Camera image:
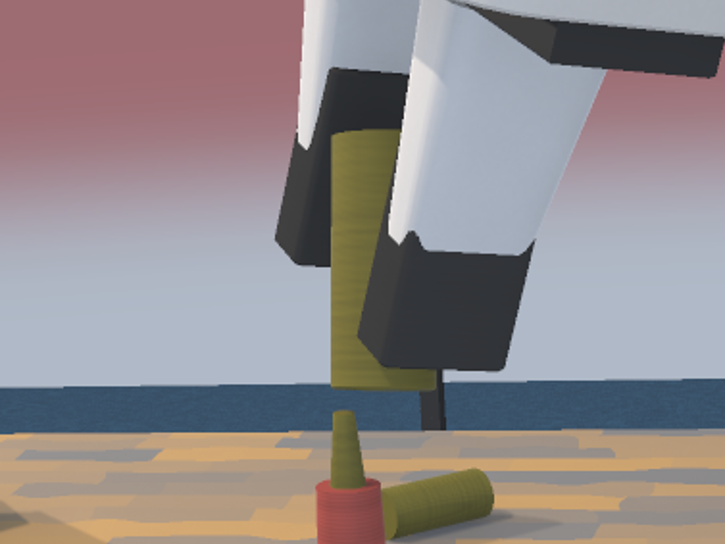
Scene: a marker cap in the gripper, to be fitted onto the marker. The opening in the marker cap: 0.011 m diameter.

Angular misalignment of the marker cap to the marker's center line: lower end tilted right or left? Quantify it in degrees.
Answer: Left, 3 degrees
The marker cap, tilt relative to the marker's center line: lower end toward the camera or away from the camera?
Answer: Toward
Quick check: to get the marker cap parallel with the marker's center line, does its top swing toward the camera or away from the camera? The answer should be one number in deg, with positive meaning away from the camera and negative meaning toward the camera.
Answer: -13
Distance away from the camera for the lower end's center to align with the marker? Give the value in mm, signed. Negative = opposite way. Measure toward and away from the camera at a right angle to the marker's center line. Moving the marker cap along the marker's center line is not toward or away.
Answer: -1.1
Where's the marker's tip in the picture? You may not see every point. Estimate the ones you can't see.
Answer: (343, 412)
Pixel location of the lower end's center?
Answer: (383, 389)
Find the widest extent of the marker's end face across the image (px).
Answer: 22 px
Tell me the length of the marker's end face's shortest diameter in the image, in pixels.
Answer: 5 px
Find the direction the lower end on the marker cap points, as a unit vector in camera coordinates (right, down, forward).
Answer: [-0.01, 0.98, -0.17]
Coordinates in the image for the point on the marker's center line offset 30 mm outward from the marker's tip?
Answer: (331, 196)
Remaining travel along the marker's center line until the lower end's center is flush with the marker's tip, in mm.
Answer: 2.6 mm
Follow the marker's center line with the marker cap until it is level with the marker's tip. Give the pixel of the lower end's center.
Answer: (384, 408)
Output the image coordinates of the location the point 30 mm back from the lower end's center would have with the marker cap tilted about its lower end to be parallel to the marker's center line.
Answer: (370, 173)
